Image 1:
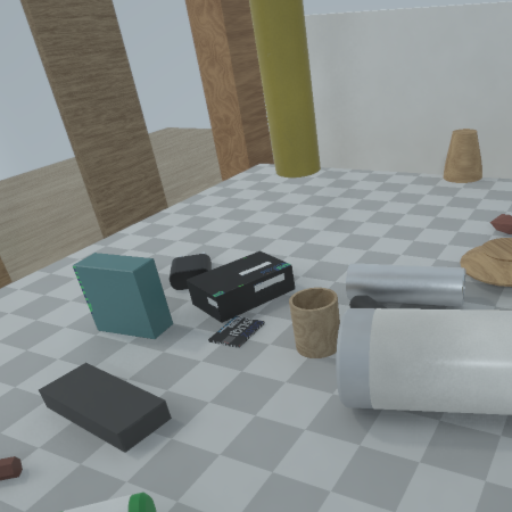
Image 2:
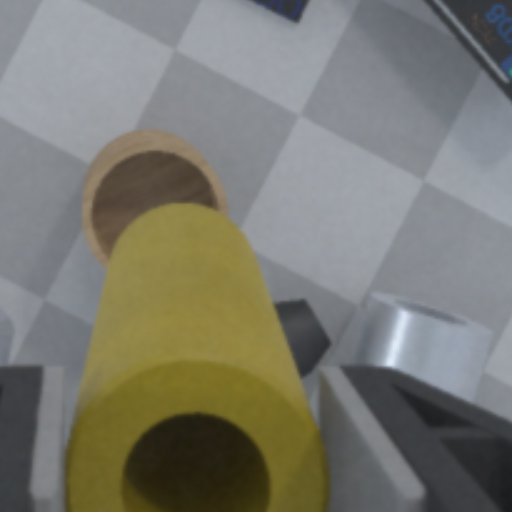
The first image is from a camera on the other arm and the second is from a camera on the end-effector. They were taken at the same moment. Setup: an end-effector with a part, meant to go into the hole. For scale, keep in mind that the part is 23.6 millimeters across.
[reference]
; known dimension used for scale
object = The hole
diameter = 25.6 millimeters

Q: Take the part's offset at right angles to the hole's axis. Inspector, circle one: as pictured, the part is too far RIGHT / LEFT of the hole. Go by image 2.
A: Right
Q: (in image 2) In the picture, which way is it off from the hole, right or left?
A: right
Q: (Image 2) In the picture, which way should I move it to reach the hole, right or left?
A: left
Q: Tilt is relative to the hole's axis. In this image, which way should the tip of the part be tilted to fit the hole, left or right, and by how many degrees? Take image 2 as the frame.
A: Left, 3 degrees
